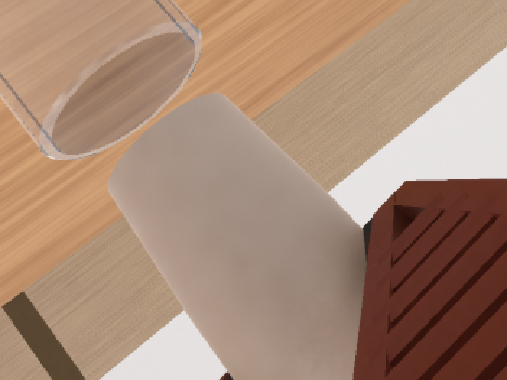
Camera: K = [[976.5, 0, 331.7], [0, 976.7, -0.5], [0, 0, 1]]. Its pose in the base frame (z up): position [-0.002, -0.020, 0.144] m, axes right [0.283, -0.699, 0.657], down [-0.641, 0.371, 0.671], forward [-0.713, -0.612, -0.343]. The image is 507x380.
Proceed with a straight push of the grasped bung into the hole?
Yes. It's lined up and straight, so slide it straight in.
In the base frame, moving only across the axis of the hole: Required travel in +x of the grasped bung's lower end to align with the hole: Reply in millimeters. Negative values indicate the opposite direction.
-0.1
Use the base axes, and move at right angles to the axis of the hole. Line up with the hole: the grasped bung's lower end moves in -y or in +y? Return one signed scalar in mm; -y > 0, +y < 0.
0.0
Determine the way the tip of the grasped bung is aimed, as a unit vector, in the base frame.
[0.00, 0.00, -1.00]
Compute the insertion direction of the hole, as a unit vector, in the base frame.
[0.00, 0.00, -1.00]
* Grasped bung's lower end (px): (170, 145)
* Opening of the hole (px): (126, 94)
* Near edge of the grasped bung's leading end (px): (152, 125)
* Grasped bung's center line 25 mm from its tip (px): (320, 327)
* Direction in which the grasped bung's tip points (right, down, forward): [-0.66, -0.67, 0.34]
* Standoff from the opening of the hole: 8.0 mm
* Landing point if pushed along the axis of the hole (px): (127, 93)
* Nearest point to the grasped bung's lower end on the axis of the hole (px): (169, 146)
